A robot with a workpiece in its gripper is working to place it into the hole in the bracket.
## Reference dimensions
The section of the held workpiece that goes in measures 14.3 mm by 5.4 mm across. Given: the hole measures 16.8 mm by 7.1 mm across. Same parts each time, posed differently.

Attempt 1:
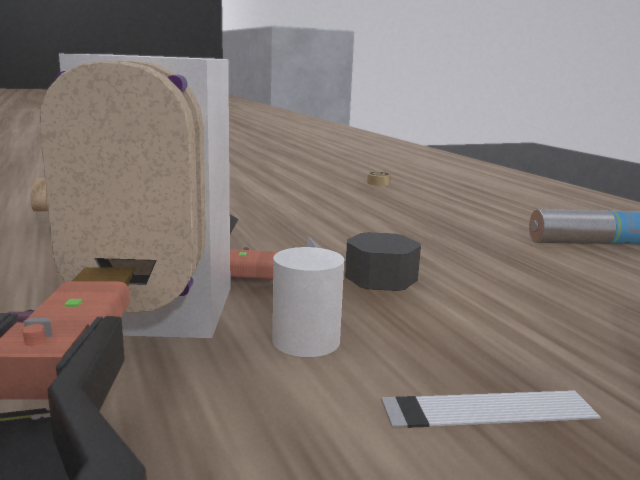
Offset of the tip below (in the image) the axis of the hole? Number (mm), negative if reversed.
0.5
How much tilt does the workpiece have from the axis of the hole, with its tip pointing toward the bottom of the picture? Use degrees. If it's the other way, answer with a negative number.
-1
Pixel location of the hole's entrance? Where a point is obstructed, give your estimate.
(126,271)
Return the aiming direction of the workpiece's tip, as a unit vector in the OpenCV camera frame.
[-0.03, -0.32, 0.95]

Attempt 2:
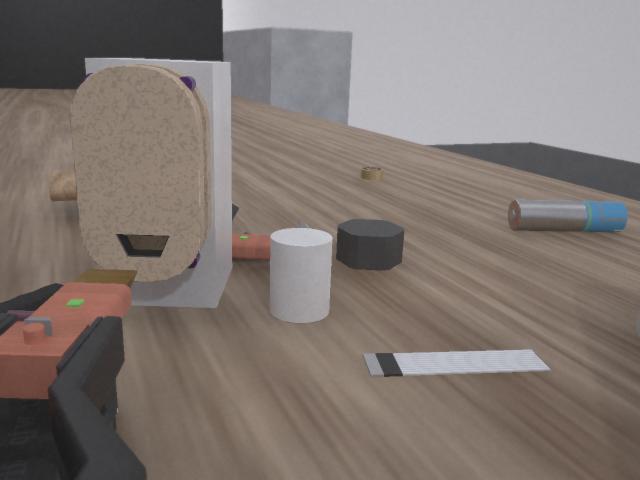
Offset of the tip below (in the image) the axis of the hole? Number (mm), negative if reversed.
0.0
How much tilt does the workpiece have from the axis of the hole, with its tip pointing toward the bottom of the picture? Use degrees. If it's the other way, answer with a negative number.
0
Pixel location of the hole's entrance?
(143,246)
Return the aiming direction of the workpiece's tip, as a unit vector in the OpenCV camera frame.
[-0.01, -0.30, 0.95]

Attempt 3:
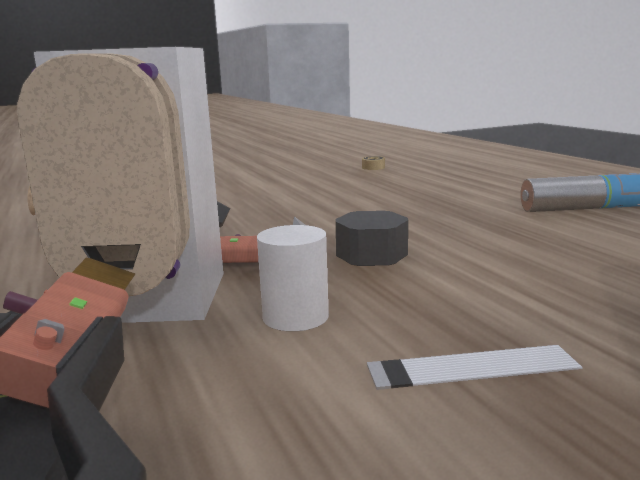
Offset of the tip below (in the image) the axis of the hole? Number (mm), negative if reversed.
1.7
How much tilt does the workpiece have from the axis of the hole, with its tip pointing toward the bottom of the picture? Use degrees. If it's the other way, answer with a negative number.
-2
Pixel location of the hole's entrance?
(112,257)
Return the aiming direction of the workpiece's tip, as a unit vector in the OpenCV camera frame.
[-0.04, -0.34, 0.94]

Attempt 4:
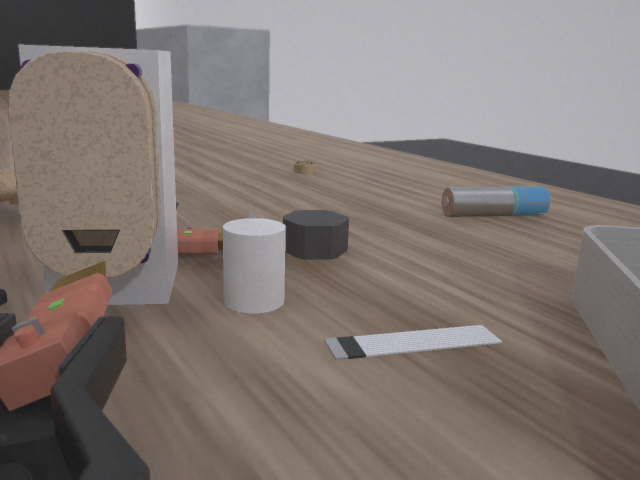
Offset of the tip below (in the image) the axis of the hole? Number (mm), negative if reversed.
3.6
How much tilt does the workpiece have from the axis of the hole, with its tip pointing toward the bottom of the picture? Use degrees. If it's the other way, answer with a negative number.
-1
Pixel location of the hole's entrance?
(91,241)
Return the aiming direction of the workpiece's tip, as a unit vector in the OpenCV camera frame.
[-0.19, -0.30, 0.93]

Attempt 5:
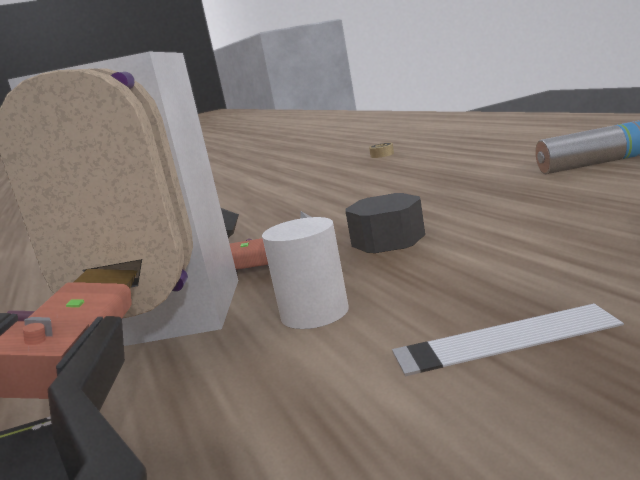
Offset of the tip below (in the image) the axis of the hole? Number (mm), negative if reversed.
-0.3
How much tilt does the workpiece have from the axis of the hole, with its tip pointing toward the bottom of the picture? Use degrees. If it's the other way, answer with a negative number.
0
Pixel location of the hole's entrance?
(115,277)
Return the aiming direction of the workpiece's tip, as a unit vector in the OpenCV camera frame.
[-0.01, -0.30, 0.95]

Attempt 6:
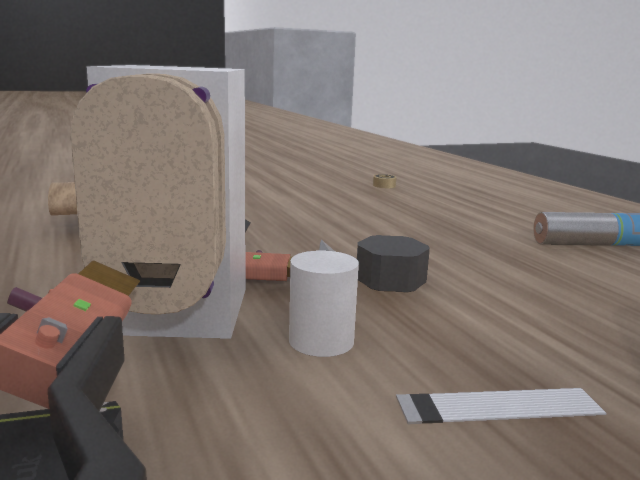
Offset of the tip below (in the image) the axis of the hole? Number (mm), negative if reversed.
-2.5
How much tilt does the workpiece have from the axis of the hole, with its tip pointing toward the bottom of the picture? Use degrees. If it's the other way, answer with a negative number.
0
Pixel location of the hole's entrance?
(151,275)
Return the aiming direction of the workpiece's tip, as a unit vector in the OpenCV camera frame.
[-0.01, -0.30, 0.95]
